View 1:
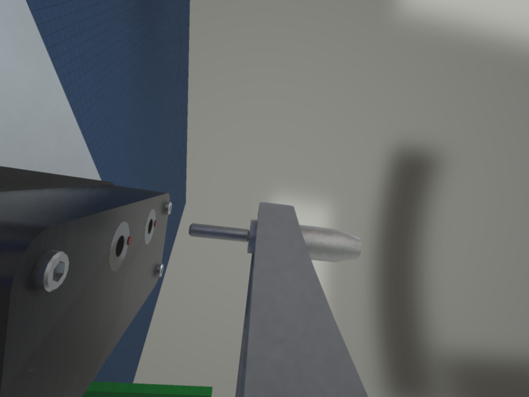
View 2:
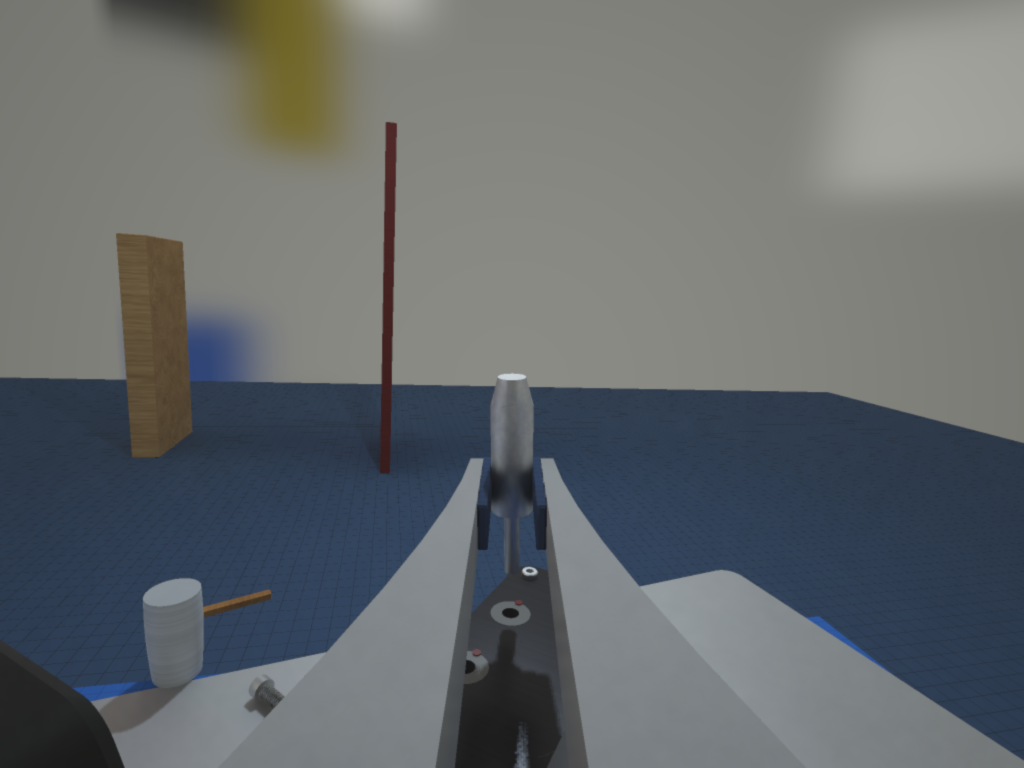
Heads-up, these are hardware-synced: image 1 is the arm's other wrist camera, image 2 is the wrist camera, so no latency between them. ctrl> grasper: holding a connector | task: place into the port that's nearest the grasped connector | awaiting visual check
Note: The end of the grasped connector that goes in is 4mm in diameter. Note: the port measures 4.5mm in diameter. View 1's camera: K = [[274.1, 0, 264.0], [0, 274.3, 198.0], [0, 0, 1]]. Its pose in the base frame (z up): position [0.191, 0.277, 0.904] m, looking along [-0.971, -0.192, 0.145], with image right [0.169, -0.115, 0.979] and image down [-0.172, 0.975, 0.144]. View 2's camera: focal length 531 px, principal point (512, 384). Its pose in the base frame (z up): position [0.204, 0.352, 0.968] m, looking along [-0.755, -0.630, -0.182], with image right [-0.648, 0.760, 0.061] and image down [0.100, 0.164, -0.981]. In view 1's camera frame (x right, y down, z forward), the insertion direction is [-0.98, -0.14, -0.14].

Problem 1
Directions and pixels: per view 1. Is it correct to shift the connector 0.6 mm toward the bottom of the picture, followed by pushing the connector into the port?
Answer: No. Swing the connector's back end 5 degrees further from the camera, pivoting on its tip. Then make that move, and guide it straight in.
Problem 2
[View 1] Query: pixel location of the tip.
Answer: (189, 229)
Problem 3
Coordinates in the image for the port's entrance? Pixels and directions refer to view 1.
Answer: (150, 226)
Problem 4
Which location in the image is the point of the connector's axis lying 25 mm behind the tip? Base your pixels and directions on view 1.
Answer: (271, 238)
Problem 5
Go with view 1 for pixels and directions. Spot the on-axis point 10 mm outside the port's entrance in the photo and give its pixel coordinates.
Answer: (184, 230)
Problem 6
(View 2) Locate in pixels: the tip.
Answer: (512, 572)
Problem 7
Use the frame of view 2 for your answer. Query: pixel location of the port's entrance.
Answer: (510, 613)
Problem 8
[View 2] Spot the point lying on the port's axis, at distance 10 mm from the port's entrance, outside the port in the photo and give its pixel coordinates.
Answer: (512, 578)
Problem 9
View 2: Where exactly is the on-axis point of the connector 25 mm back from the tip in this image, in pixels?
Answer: (512, 482)
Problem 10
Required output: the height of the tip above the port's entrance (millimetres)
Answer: 11.4
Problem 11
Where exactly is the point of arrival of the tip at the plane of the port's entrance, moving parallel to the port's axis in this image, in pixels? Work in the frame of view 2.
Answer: (509, 611)
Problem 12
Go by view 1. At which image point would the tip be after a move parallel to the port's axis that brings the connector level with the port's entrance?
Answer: (150, 224)
